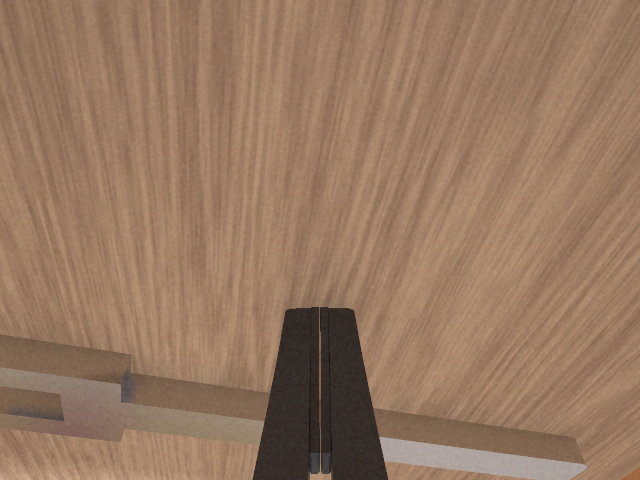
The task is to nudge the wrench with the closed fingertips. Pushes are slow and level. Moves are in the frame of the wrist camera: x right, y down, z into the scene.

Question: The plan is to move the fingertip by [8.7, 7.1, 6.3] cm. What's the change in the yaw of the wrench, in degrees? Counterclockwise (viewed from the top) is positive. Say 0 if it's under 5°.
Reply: -9

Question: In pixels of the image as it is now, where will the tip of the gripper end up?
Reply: [531, 463]

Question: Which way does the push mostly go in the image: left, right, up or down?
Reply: right

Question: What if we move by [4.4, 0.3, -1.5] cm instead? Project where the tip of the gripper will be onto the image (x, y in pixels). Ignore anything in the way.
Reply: [501, 339]
